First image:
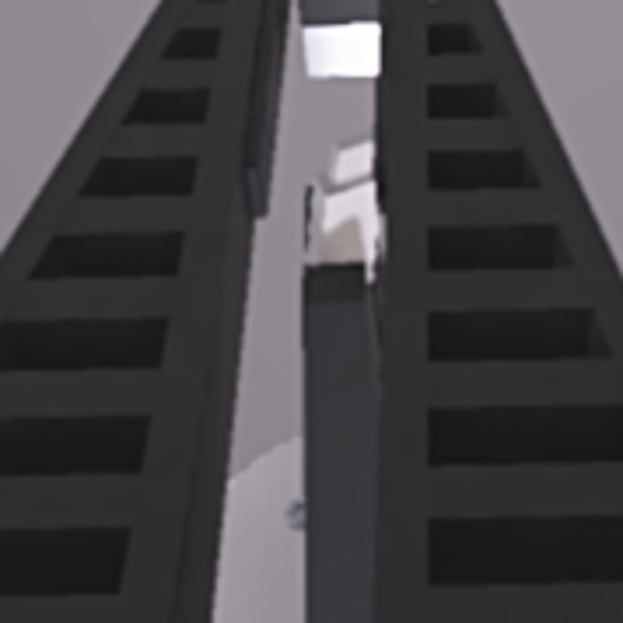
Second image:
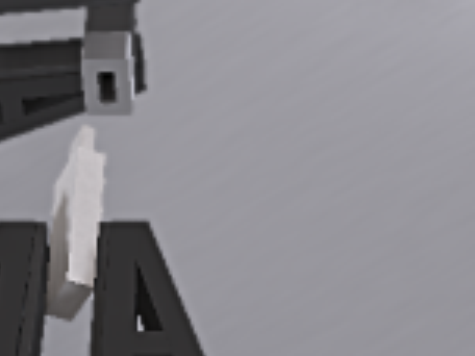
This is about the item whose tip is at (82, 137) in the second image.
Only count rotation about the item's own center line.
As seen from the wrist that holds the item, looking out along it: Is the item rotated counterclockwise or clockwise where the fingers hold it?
Clockwise
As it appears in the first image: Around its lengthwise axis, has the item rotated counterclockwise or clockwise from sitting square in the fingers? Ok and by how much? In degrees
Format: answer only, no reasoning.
25.5° counterclockwise
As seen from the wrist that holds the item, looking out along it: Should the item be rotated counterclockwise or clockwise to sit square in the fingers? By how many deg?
25.5° counterclockwise
